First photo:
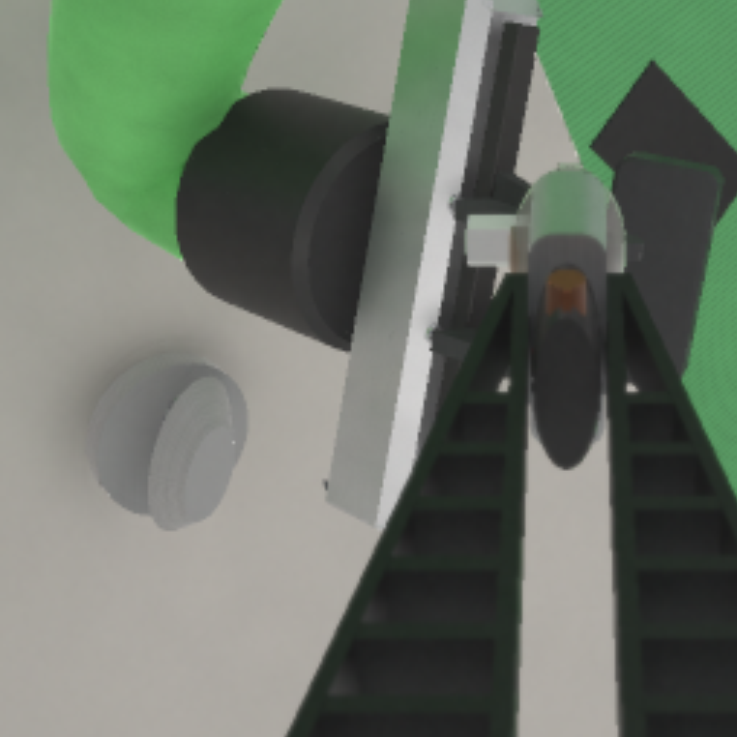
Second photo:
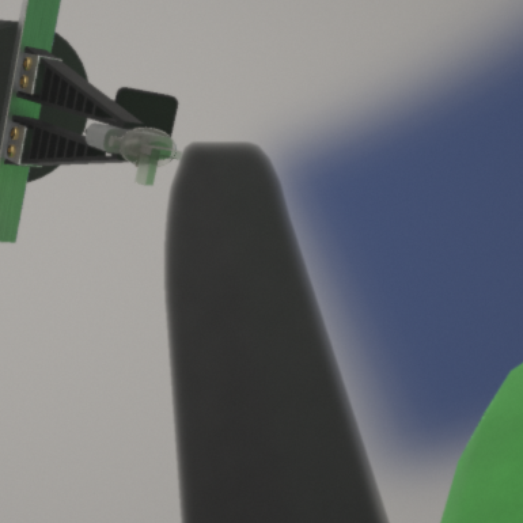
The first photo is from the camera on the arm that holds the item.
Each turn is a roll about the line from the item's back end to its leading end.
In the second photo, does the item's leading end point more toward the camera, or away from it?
Toward
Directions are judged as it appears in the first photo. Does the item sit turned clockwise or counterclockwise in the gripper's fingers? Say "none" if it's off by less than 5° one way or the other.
none
